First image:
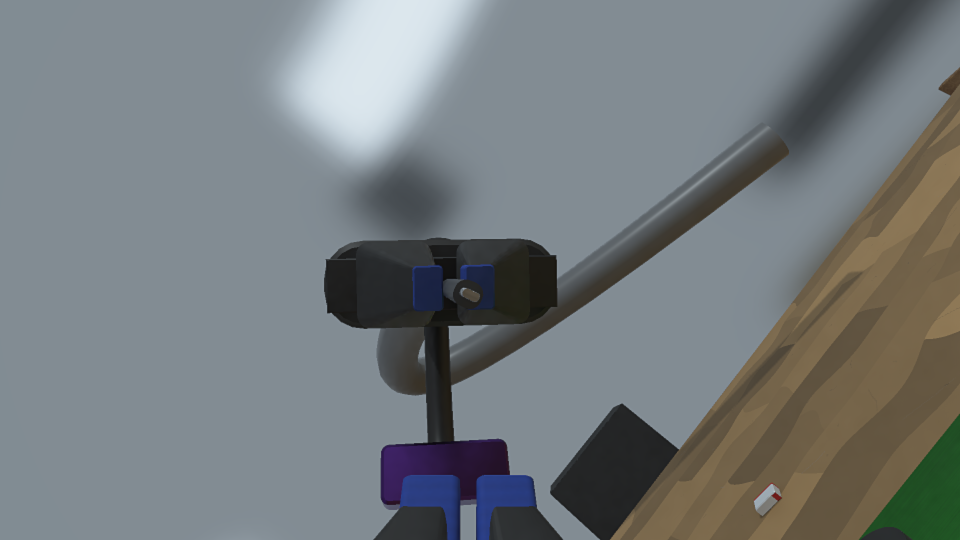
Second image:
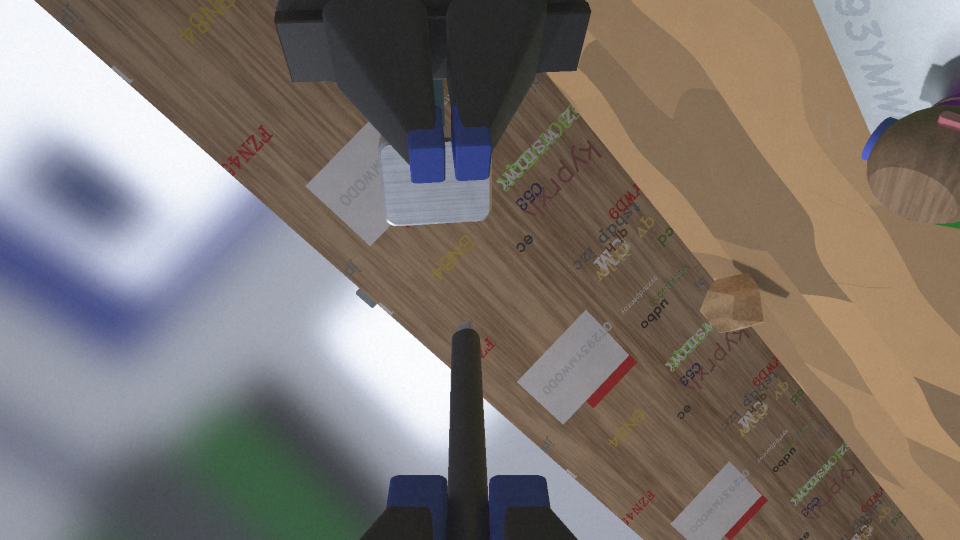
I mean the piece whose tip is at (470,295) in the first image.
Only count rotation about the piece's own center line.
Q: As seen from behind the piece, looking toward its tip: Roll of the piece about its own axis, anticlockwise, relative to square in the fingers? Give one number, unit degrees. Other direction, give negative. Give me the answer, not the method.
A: 26
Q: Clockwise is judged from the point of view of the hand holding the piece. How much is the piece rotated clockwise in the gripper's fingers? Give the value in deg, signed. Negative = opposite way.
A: -26
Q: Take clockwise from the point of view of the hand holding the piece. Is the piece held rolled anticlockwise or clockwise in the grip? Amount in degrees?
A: anticlockwise, 26 degrees
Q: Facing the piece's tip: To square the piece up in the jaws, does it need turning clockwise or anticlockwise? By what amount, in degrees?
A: anticlockwise, 26 degrees
